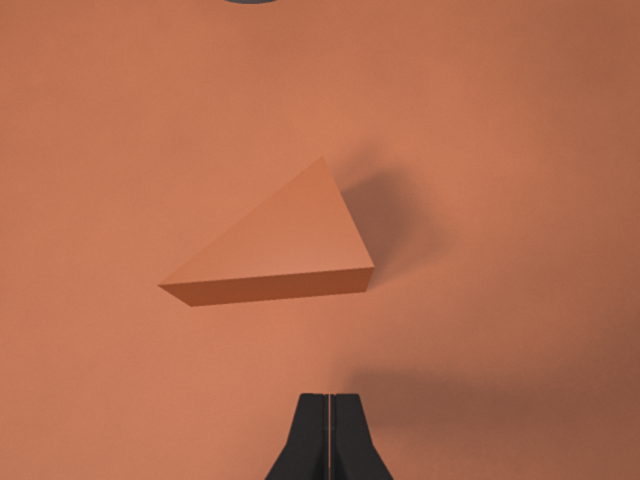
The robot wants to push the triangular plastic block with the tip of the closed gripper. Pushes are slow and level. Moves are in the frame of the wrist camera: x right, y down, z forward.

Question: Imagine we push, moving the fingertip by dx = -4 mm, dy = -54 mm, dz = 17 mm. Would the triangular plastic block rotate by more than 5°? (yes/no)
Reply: yes

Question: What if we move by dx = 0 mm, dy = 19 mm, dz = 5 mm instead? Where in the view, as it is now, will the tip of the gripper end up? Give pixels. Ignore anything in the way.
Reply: (329, 471)
